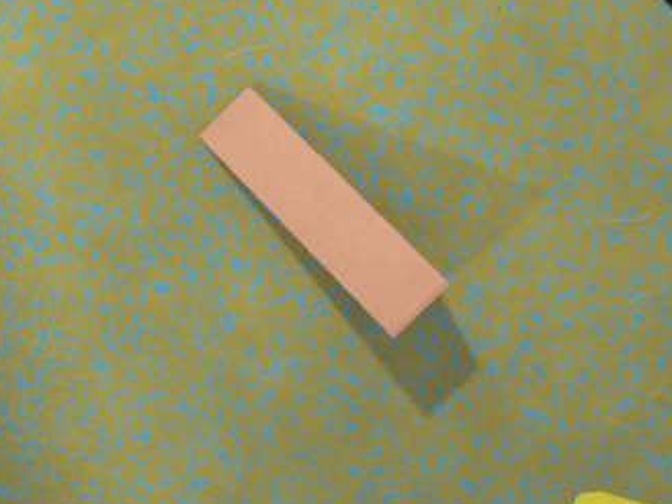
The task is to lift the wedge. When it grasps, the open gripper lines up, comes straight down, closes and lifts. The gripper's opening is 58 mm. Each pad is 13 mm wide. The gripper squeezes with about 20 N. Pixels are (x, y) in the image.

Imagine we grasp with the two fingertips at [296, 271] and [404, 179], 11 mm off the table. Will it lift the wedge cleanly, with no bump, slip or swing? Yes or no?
Yes
